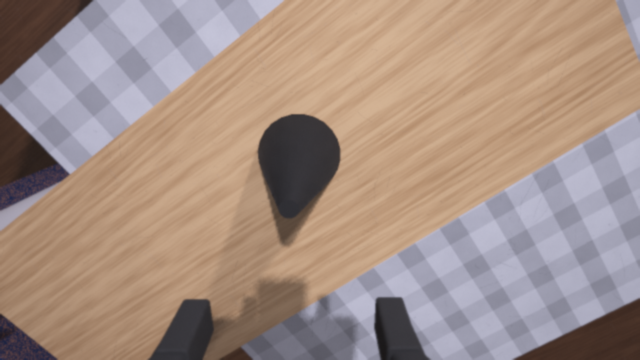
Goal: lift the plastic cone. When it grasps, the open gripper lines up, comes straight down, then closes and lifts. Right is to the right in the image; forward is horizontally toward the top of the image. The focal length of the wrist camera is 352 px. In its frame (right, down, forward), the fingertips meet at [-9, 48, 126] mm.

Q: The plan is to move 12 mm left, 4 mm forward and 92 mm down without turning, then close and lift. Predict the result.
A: It's held firmly, and lifts cleanly.

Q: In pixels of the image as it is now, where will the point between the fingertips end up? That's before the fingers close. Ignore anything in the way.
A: [283, 202]

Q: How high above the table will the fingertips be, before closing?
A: 97 mm

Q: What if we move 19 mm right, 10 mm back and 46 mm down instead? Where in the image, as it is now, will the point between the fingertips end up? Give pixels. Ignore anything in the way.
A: [338, 267]

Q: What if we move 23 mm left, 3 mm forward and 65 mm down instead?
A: [258, 224]

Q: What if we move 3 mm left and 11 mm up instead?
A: [282, 337]

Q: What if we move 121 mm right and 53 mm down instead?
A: [541, 240]

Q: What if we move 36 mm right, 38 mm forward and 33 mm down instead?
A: [384, 183]

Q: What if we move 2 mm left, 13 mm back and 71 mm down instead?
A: [298, 246]
